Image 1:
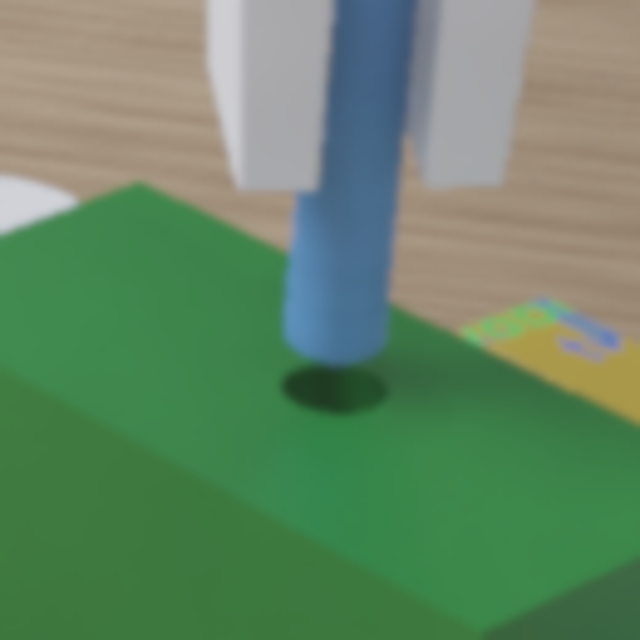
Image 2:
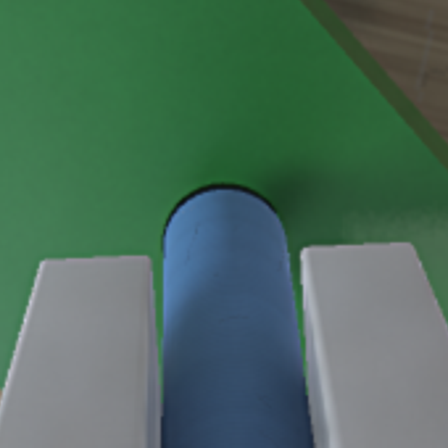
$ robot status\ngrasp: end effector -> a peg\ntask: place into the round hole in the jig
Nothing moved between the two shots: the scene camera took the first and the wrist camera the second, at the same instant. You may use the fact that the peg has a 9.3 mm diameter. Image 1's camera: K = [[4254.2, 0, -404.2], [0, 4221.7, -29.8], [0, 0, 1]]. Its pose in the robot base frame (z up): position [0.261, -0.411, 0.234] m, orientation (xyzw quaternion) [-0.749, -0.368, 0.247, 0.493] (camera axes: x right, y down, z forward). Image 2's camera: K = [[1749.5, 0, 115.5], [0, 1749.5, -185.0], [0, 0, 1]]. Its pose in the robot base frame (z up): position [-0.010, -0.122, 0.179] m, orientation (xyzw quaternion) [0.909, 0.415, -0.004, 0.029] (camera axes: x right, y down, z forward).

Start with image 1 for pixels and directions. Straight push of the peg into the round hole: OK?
Not yet. Swing the peg's tail end 9 degrees to the far side, pivoting on its leading end. Shift the peg 1 mm to the near side. Then slide it straight in.
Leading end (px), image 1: [334, 338]
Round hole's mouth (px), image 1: [334, 388]
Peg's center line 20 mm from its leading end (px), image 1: [350, 161]
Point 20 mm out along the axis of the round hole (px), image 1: [347, 197]
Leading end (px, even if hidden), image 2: [225, 242]
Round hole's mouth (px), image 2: [224, 243]
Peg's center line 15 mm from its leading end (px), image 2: [230, 338]
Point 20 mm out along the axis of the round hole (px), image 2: [233, 330]
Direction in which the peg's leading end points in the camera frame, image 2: [0.03, -0.20, 0.98]
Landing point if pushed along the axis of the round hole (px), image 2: [223, 225]
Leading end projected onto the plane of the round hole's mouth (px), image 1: [331, 381]
